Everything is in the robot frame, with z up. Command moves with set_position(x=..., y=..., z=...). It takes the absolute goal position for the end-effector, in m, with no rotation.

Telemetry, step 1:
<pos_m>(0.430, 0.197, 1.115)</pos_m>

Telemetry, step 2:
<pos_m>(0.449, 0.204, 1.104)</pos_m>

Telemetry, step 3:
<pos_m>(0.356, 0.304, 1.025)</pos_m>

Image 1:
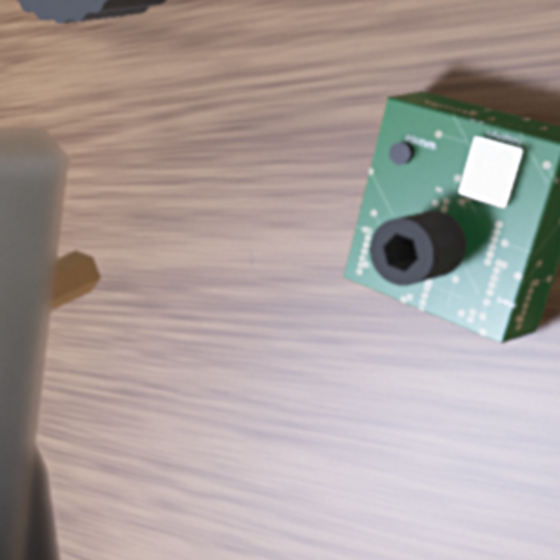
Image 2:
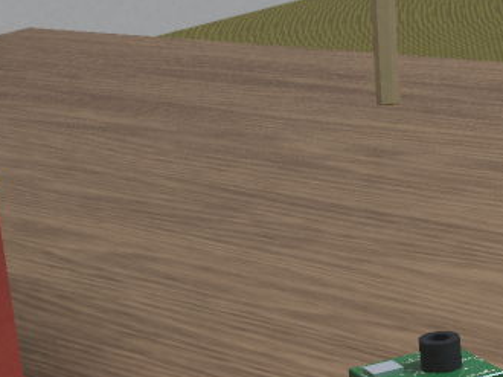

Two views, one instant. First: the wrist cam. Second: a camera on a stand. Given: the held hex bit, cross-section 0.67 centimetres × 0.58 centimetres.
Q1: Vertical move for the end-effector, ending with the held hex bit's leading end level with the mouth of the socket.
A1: set_position(x=0.356, y=0.304, z=0.953)
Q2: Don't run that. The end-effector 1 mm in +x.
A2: set_position(x=0.357, y=0.304, z=1.025)
